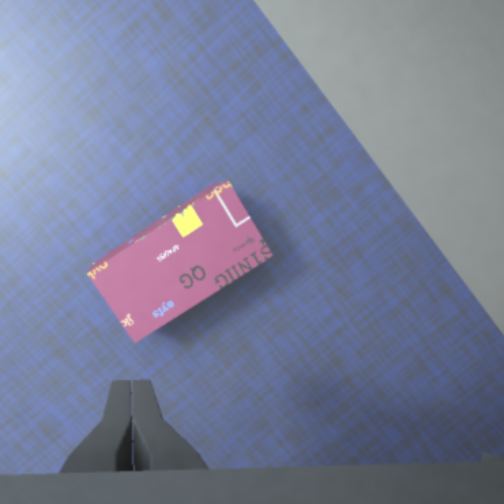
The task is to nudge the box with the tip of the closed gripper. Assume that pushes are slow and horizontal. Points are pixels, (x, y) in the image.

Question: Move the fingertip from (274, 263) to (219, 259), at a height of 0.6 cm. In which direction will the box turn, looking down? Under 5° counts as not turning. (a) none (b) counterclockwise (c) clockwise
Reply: b
